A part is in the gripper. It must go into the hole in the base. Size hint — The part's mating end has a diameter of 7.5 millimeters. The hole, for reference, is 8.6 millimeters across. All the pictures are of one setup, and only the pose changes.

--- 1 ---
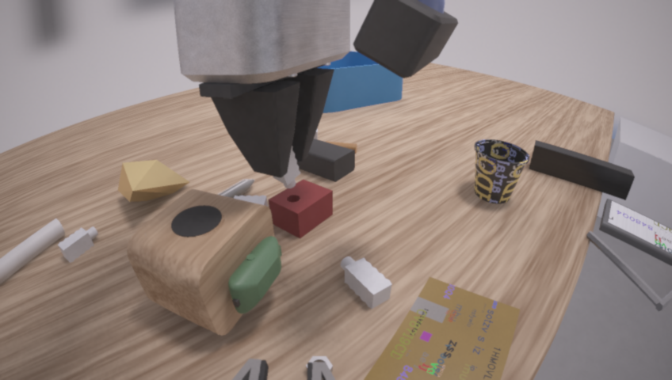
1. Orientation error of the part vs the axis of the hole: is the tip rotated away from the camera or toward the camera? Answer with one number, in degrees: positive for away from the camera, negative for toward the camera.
16
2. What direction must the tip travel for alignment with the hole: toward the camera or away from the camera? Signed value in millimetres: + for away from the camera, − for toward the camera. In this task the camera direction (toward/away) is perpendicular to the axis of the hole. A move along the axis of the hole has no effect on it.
2.4
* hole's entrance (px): (293, 198)
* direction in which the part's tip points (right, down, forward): [0.15, 0.67, 0.72]

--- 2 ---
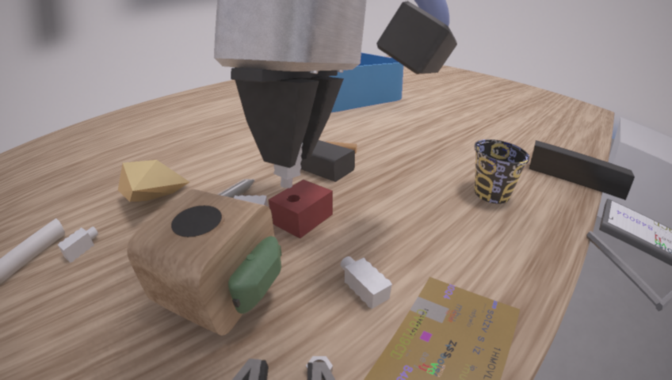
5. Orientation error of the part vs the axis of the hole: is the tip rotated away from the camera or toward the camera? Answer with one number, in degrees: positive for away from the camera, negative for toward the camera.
-6
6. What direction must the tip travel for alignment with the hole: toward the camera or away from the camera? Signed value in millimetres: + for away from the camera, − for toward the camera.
-3.6
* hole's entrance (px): (293, 198)
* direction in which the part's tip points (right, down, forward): [-0.09, 0.92, 0.39]

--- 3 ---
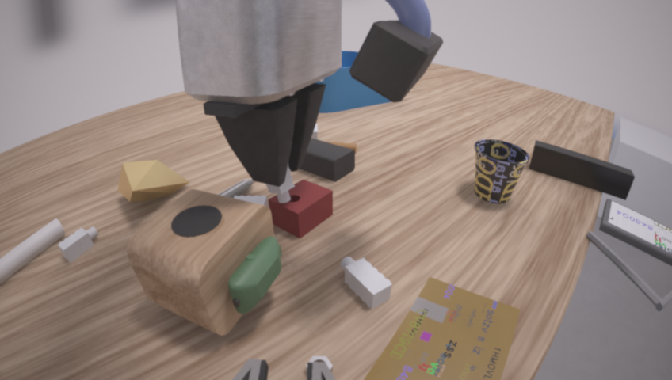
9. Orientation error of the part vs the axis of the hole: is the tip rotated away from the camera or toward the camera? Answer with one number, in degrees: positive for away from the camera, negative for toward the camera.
-10
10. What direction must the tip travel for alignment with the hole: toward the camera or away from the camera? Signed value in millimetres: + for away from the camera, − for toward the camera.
3.4
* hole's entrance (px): (293, 198)
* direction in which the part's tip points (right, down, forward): [0.22, 0.91, 0.35]

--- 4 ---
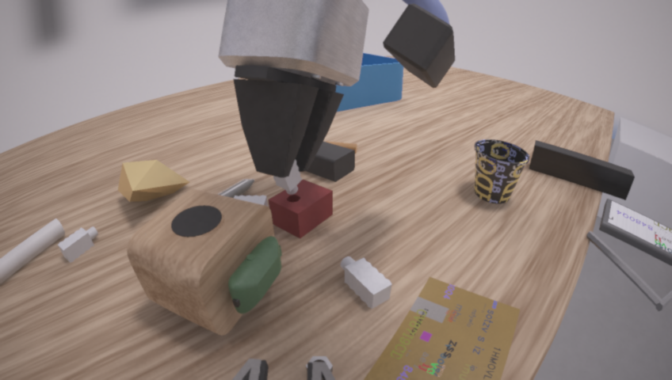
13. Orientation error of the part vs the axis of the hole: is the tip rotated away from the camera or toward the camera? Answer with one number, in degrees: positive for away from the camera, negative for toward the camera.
16
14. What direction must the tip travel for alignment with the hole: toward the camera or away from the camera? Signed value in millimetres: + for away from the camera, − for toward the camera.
-4.0
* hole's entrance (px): (293, 198)
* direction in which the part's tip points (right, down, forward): [0.17, 0.68, 0.72]

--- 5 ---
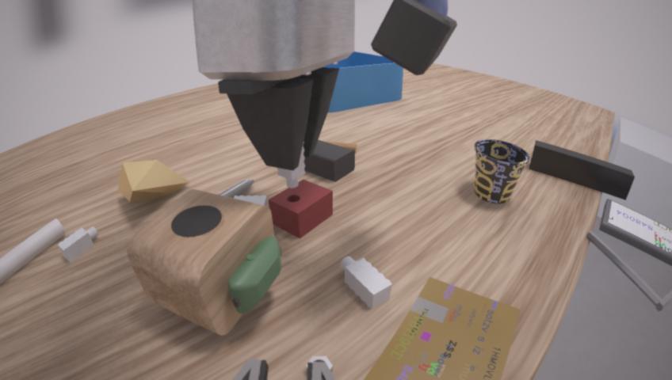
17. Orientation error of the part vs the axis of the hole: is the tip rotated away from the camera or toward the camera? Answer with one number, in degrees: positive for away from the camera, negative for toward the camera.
0
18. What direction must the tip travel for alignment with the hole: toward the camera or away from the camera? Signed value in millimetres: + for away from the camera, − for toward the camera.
0.0
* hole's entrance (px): (293, 198)
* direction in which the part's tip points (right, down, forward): [0.01, 0.87, 0.49]
